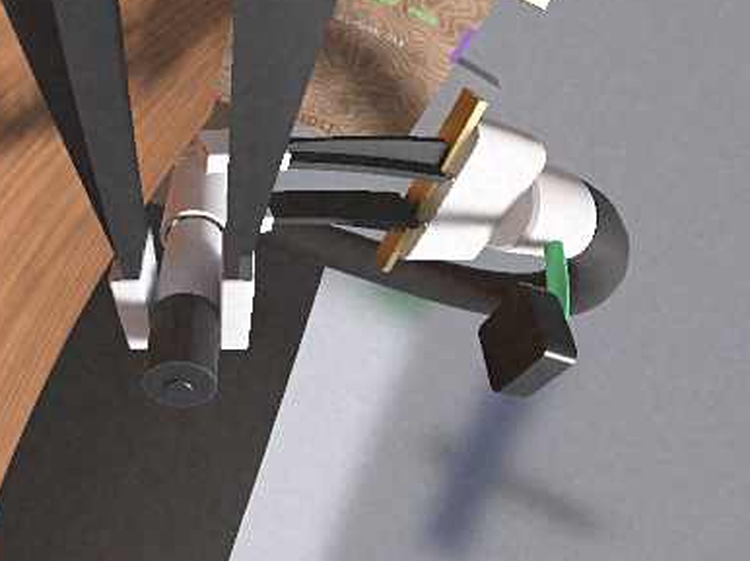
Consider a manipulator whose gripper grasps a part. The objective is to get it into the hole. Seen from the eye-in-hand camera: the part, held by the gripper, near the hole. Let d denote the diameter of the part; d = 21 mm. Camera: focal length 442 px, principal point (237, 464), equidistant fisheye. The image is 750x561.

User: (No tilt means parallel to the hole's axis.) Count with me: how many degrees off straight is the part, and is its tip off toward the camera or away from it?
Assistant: 7 degrees, away from the camera.

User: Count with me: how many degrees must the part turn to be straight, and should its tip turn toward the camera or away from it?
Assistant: 7 degrees, toward the camera.
